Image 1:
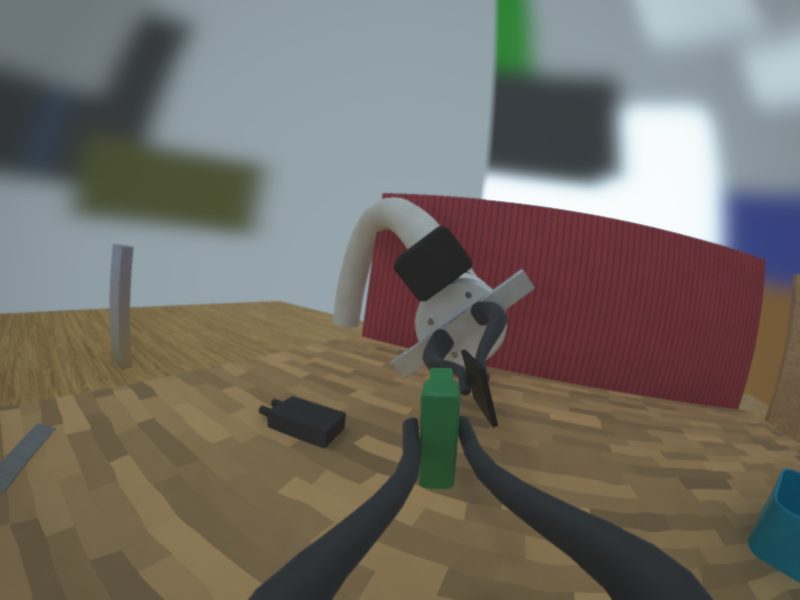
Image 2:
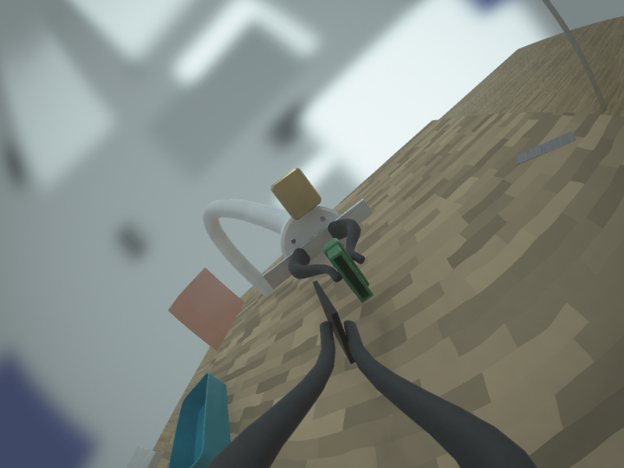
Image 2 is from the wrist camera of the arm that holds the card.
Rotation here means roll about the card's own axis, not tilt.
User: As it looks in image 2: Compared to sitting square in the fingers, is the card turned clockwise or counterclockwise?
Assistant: counterclockwise
